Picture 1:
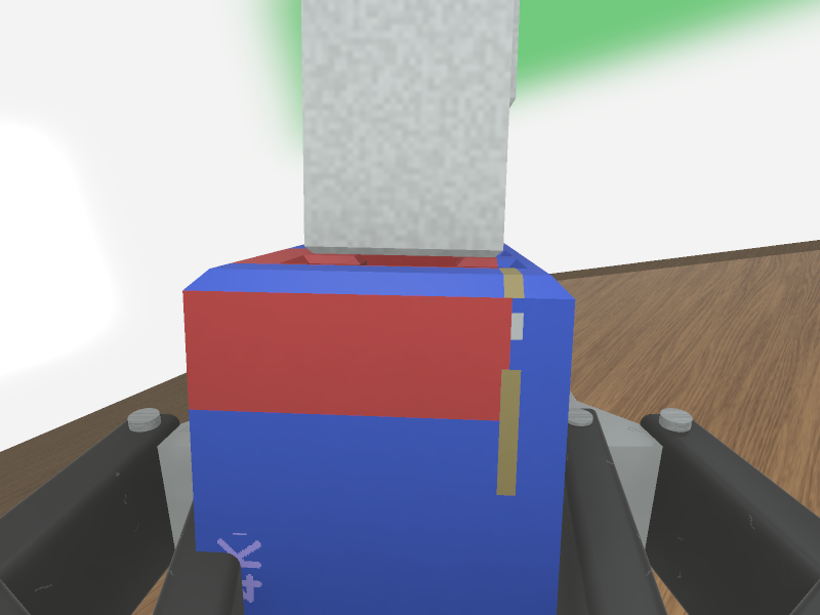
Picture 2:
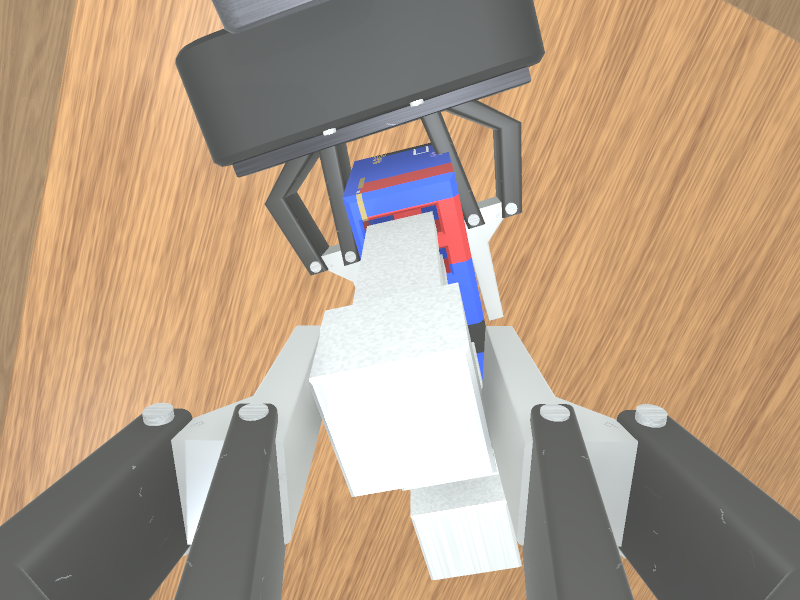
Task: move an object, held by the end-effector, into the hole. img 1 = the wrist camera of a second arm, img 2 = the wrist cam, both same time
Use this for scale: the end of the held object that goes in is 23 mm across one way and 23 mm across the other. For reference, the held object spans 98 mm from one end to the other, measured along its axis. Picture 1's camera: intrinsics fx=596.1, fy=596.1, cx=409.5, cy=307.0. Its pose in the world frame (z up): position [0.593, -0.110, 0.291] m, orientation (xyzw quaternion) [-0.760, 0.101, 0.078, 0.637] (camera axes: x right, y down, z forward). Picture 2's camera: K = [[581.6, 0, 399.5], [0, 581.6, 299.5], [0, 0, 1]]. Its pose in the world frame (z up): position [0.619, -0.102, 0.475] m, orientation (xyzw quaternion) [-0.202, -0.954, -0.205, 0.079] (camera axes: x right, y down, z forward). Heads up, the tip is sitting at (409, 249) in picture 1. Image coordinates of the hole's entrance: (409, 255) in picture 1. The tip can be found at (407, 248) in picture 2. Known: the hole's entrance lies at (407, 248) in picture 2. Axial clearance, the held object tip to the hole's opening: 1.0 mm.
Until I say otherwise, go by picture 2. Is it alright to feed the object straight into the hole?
Yes. It's lined up and straight, so push it straight in.
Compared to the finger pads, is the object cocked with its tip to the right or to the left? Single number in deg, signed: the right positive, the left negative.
0
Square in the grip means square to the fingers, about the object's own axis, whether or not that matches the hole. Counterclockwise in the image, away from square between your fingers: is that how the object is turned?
Yes
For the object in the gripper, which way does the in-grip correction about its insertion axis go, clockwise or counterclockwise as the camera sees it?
clockwise
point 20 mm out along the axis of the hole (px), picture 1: (411, 101)
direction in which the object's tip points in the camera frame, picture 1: [-0.02, 0.99, 0.17]
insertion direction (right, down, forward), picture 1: [-0.01, 0.99, 0.17]
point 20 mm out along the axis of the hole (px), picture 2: (407, 272)
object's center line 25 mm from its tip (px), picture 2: (407, 278)
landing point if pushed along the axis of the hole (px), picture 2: (407, 247)
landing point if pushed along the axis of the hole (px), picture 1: (409, 256)
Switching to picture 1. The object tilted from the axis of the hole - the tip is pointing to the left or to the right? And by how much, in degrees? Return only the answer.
0 degrees
